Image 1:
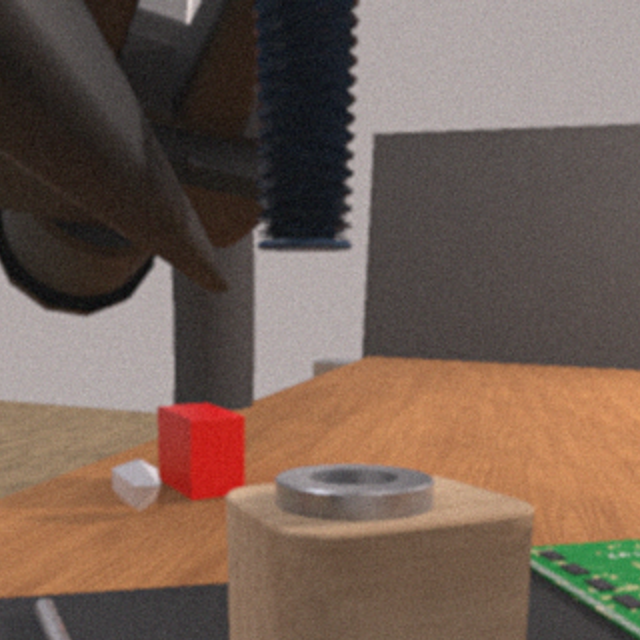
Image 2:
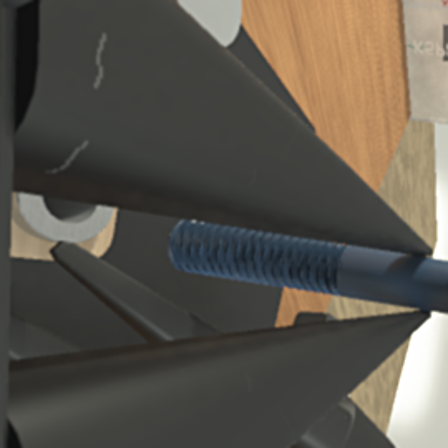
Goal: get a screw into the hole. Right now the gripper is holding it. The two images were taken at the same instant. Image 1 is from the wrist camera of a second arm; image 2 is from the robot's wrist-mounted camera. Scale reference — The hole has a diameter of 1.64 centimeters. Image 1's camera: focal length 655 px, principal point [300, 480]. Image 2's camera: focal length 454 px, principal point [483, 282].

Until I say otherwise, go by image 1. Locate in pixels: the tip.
[304, 250]
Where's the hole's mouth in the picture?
[354, 476]
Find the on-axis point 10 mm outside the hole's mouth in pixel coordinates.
[354, 421]
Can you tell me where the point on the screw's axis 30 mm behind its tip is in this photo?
[305, 36]
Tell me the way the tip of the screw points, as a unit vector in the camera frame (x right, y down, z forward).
[0.00, 0.96, 0.29]
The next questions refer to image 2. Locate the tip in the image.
[185, 244]
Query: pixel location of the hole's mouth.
[71, 196]
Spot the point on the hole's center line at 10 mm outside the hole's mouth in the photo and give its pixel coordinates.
[101, 199]
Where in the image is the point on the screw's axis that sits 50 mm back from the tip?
[352, 271]
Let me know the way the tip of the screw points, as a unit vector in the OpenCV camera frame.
[-0.99, -0.16, 0.02]
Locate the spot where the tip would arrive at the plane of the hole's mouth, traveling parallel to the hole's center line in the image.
[71, 230]
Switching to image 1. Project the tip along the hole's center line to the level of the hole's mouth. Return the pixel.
[305, 482]
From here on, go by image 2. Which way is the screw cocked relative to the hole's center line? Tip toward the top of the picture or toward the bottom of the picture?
Up
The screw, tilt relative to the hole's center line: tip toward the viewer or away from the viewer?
Toward
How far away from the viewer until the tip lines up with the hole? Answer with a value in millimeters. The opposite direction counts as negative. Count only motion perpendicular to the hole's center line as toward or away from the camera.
-0.6
